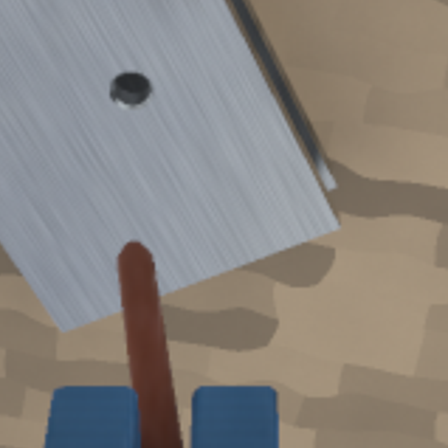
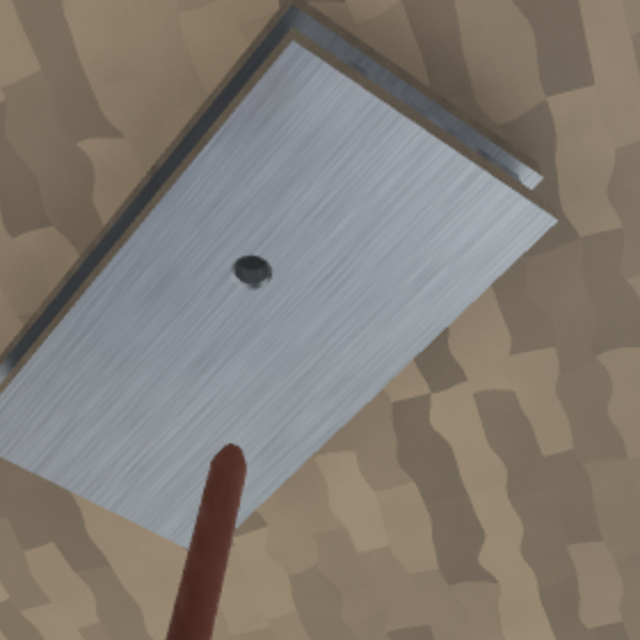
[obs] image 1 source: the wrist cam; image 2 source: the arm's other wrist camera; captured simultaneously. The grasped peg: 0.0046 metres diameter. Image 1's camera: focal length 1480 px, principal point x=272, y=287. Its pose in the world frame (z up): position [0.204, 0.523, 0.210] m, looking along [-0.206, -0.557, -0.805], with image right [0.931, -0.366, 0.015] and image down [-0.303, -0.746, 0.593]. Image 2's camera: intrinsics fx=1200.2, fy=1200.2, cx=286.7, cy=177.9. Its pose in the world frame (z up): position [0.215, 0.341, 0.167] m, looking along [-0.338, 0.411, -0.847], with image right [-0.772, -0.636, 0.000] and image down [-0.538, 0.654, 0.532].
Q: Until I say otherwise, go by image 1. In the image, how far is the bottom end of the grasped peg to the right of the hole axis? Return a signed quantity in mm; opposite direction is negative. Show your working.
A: Tip at x=133, y=249, hole at x=131, y=91
Gap along the axis ≈ 41.0 mm
Pushed straight in, it lands at x=150, y=91
Its miss has a component of 18.8 px right
Scale that way ≈ 6.8 px/mm
Offset = 18.8 / 6.8 = 2.8 mm
Answer: 2.8
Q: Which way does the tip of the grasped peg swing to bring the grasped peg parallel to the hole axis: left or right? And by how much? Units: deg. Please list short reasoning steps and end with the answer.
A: Tip at x=133, y=249
30 mm back along its center line: x=153, y=393
If it were straight, that would be at x=116, y=407
The difference has a component of 34.6 px right
At about 9.2 px/mm, that's 34.6 / 9.2 = 3.8 mm
Its tail end leans asin(3.8 / 30) = 7° that way, so its tip points left
Answer: Right, 7°
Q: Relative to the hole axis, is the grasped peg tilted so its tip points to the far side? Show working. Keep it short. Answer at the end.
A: Tip at x=133, y=249
30 mm back along its center line: x=153, y=393
If it were straight, that would be at x=116, y=407
The difference has a component of 15.2 px to the near side
At about 6.96 px/mm, that's 15.2 / 6.96 = 2.2 mm
Its tail end leans asin(2.2 / 30) = 4° that way, so its tip points to the far side
Answer: Yes
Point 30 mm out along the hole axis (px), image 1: x=117, y=201
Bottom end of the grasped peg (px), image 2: x=232, y=452
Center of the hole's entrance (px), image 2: x=251, y=272
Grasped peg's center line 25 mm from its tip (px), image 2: x=196, y=604
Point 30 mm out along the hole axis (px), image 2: x=245, y=406
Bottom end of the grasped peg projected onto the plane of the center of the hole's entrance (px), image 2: x=242, y=259
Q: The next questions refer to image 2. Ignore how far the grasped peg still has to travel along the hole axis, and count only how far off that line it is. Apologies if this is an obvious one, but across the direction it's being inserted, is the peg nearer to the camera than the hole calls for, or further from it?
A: nearer
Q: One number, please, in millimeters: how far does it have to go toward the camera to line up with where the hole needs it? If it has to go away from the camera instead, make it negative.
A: -2.4 mm
